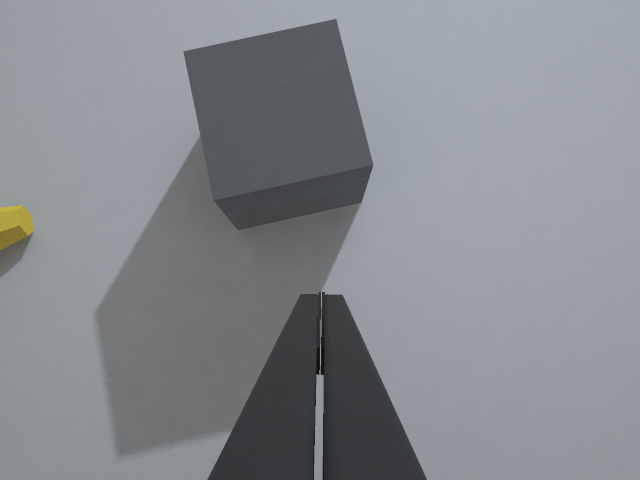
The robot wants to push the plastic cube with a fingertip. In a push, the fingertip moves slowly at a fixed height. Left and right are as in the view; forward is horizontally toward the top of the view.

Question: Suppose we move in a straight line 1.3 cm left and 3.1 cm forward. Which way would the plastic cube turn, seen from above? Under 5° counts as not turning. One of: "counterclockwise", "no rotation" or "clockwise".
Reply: clockwise
